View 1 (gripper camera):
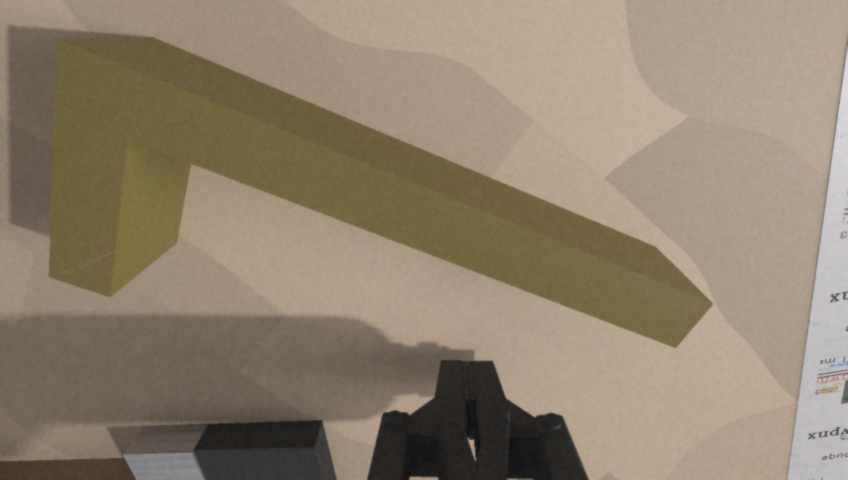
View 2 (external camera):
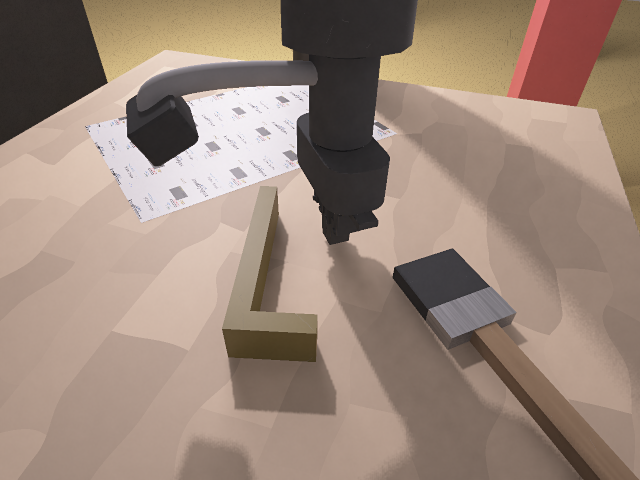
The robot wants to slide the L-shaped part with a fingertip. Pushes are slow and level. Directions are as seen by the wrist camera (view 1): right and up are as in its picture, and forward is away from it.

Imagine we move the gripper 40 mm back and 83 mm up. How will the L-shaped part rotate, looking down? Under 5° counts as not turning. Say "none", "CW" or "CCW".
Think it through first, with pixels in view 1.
The push goes from (466, 379) to (482, 97).
In view 1, it goes mostly up.
The center of mass is at (349, 192). Projected to the push's height, it's at (356, 180).
The push's line passes right of the center of mass.
Pushing up, right of the center of mass, turns it counterclockwise.
Answer: CCW
